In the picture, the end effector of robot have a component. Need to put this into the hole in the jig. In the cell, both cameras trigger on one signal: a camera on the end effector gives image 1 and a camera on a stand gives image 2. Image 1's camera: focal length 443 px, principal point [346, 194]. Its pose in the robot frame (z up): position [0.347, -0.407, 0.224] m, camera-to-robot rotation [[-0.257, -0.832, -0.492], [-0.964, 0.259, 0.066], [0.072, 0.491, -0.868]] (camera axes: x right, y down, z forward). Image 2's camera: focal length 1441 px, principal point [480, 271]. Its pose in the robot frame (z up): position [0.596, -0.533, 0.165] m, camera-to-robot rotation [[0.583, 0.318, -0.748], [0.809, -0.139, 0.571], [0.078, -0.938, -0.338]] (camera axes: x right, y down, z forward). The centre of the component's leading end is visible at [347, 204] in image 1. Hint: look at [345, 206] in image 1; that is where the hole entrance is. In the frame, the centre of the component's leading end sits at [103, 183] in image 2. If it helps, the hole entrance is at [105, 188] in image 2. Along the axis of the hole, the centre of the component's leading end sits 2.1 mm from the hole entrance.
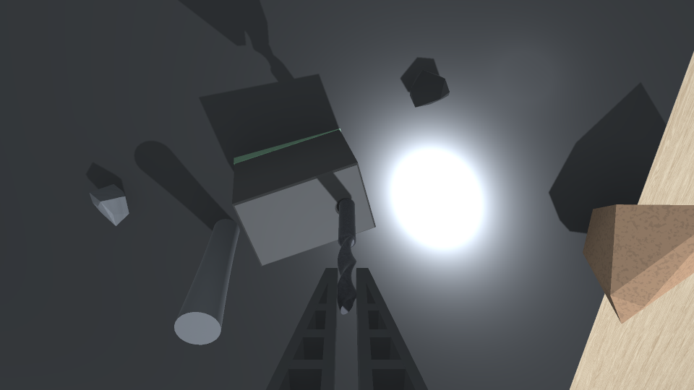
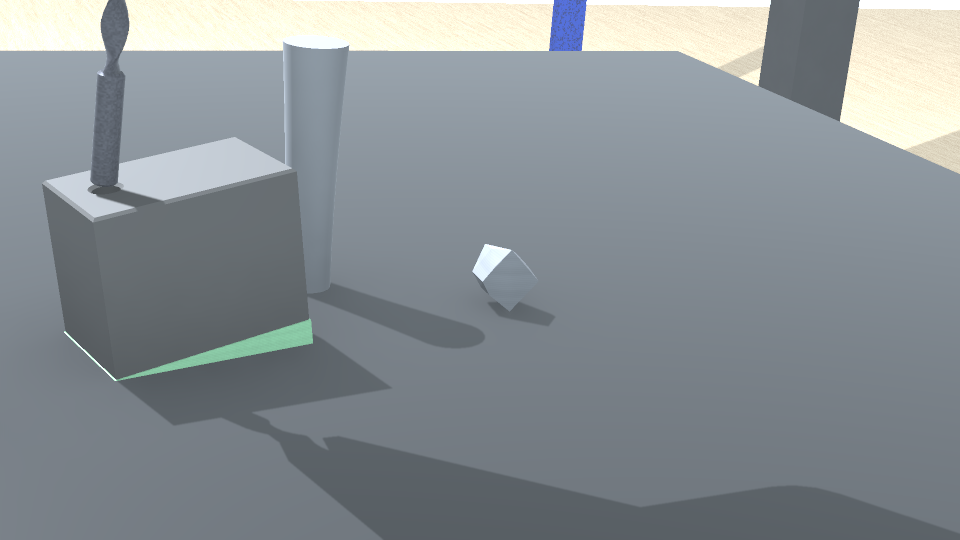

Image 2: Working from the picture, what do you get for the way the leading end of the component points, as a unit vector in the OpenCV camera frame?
[-0.15, 0.93, 0.33]
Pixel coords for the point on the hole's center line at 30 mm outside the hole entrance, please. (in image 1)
[359, 241]
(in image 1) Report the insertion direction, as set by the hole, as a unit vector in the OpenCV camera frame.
[-0.19, -0.45, 0.87]
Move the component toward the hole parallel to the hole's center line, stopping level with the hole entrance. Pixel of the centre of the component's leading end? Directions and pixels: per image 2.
[104, 191]
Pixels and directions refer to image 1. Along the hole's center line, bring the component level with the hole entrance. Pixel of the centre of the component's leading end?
[346, 202]
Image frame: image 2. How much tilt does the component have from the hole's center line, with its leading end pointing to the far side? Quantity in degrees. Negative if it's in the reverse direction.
-1
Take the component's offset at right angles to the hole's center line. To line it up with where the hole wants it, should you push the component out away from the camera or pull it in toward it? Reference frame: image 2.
Push out
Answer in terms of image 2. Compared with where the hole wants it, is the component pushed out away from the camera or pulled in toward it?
Pulled in
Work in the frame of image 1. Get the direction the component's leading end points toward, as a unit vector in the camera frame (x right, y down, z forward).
[0.00, -0.47, 0.88]
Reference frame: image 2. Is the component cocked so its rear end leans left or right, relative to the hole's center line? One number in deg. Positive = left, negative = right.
-11
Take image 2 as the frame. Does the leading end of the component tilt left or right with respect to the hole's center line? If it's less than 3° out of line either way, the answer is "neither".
Left
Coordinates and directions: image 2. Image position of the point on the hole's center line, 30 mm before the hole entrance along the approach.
[90, 79]
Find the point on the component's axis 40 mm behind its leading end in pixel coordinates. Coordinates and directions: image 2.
[114, 35]
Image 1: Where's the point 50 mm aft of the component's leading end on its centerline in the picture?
[347, 272]
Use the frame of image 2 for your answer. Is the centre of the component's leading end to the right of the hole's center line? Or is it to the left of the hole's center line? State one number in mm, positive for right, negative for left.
-0.3
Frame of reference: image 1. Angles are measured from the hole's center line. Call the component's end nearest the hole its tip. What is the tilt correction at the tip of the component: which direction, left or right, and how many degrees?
Left, 11°
